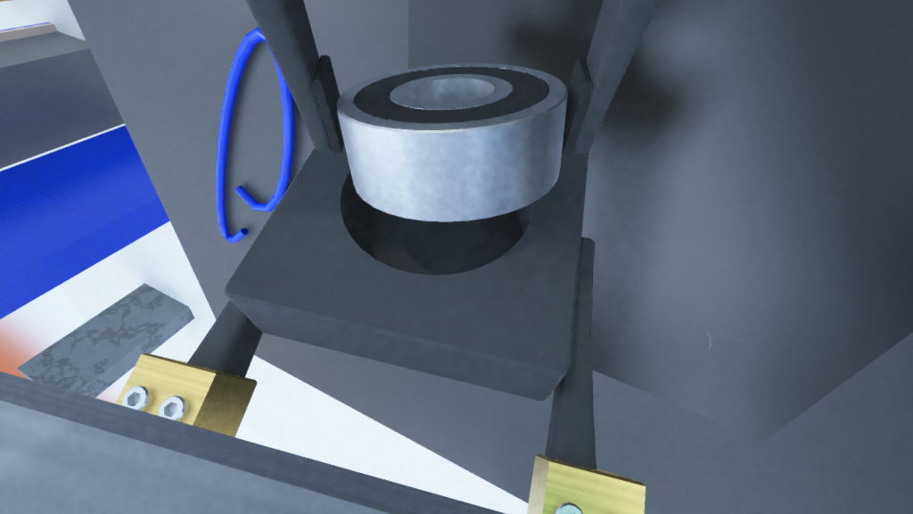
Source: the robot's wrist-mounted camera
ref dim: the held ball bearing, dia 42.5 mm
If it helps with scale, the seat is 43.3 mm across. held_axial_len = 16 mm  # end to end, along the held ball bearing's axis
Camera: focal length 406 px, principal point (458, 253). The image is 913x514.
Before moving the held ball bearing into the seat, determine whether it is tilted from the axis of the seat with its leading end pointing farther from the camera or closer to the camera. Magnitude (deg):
19° closer
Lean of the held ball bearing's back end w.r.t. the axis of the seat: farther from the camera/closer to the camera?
farther
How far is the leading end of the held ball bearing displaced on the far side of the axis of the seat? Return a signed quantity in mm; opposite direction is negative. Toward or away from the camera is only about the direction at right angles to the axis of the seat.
0.2
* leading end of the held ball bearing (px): (455, 167)
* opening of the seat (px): (437, 192)
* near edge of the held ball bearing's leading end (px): (456, 221)
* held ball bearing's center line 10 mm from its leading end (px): (452, 119)
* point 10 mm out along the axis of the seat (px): (436, 159)
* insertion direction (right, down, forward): [-0.02, 0.56, 0.83]
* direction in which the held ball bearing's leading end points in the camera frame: [0.05, 0.80, 0.60]
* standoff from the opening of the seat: 7.6 mm
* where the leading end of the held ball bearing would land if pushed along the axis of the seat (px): (455, 191)
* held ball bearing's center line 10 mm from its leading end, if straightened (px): (456, 128)
